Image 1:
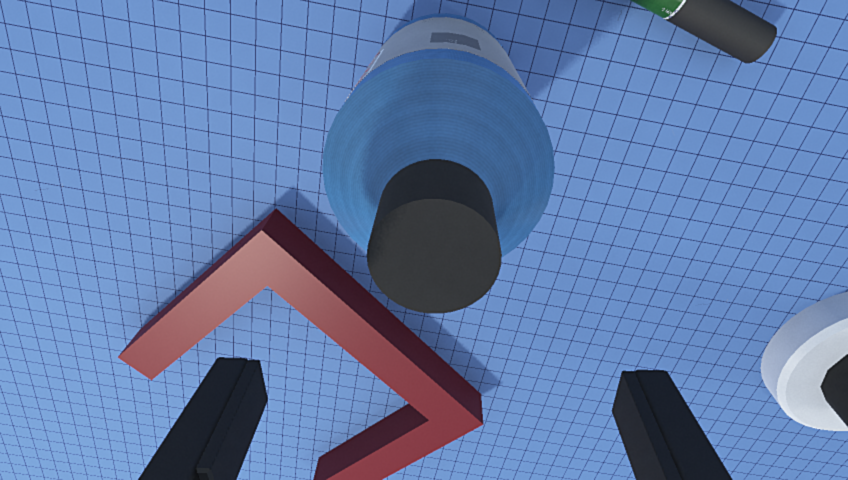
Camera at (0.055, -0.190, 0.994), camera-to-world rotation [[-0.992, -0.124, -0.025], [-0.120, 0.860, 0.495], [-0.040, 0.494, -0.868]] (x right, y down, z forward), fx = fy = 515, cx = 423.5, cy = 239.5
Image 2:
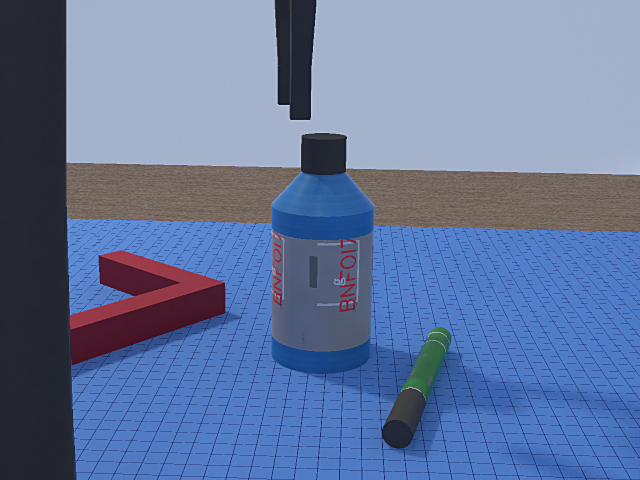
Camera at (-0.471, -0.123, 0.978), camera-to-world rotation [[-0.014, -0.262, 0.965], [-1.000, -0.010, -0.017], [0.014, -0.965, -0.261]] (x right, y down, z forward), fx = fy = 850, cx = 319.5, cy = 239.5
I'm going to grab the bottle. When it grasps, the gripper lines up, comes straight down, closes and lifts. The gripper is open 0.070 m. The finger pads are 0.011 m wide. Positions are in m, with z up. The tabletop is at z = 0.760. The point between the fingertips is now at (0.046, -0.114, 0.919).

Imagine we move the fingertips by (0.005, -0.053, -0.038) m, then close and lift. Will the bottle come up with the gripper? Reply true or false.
false

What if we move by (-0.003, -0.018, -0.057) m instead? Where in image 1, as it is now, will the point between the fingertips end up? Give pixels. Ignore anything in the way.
(461, 189)

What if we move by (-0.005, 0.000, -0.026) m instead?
(460, 309)

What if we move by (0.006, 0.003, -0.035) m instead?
(414, 291)

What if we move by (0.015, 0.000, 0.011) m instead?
(354, 418)

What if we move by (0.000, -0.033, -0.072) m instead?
(457, 119)

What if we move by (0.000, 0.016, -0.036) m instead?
(433, 330)

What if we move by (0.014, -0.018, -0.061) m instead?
(400, 174)
